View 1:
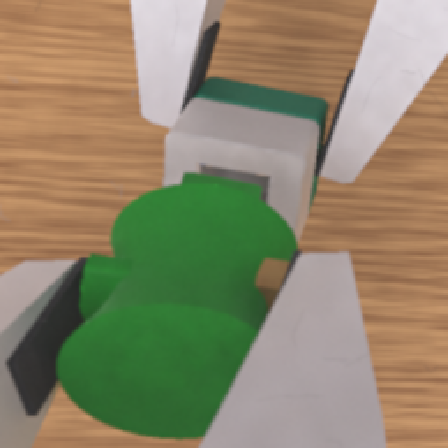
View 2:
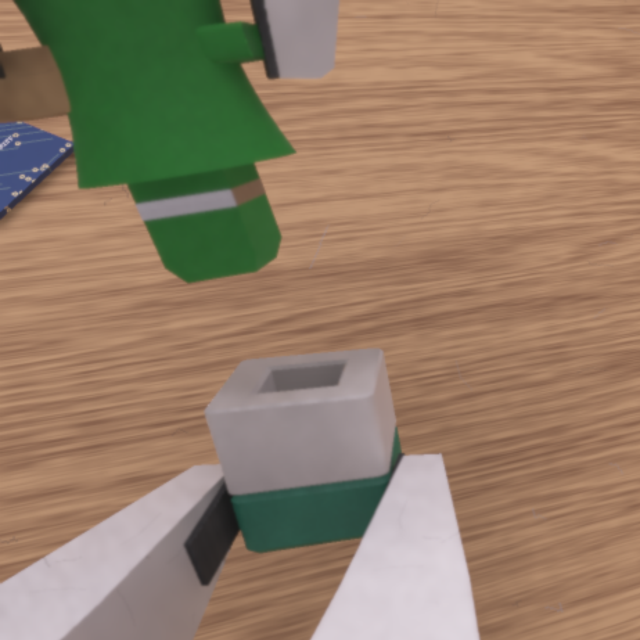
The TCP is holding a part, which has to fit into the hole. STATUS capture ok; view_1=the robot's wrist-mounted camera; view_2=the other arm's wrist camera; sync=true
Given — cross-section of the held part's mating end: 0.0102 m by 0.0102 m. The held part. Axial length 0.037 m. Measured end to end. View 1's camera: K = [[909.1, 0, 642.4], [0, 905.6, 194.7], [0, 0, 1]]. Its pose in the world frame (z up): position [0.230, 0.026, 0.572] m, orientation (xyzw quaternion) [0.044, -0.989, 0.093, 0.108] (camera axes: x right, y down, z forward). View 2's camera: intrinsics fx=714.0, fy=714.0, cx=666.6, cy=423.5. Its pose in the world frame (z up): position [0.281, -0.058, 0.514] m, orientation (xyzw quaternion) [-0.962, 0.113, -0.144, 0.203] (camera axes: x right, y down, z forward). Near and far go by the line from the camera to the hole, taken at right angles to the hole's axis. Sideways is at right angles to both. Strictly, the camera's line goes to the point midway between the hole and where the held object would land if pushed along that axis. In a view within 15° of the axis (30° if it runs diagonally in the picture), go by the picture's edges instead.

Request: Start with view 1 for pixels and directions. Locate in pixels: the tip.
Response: [219, 200]
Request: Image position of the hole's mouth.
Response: [232, 199]
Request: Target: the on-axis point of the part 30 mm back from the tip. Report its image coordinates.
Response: [185, 335]
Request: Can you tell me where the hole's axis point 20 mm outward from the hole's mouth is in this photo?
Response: [197, 268]
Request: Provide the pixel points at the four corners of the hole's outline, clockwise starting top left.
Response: [199, 166], [269, 178], [263, 231], [195, 220]
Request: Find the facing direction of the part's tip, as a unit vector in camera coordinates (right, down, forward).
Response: [-0.24, -0.53, 0.81]
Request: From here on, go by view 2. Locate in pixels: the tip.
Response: [234, 269]
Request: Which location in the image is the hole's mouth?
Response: [302, 375]
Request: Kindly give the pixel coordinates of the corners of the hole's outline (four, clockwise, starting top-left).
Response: [270, 367], [344, 360], [336, 384], [254, 392]
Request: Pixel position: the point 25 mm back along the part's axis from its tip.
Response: [141, 44]
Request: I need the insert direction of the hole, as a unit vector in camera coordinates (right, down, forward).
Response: [0.01, 0.91, 0.42]
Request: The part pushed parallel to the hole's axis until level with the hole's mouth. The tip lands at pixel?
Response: [270, 407]
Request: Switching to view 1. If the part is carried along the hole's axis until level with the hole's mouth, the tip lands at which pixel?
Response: [250, 141]
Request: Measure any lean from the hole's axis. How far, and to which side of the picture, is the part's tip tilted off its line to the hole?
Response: 7° to the left
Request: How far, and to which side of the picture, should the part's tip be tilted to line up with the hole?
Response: 7° to the right
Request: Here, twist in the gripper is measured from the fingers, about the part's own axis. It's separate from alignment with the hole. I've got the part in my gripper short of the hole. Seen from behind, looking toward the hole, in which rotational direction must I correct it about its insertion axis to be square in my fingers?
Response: Counter-clockwise
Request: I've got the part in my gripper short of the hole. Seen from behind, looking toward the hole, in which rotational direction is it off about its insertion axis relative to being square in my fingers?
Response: Clockwise
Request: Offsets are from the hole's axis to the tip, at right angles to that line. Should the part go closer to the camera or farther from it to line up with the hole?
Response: Farther
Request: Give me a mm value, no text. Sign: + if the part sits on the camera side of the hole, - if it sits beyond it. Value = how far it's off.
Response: 11.9
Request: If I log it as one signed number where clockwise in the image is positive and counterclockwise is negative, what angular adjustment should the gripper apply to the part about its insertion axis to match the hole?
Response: -6°
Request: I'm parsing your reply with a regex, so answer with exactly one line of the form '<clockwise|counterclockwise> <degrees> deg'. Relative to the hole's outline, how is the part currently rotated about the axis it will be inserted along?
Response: clockwise 6 deg
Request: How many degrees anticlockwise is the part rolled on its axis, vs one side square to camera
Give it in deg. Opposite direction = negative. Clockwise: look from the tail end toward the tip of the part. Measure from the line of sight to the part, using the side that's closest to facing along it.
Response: 1
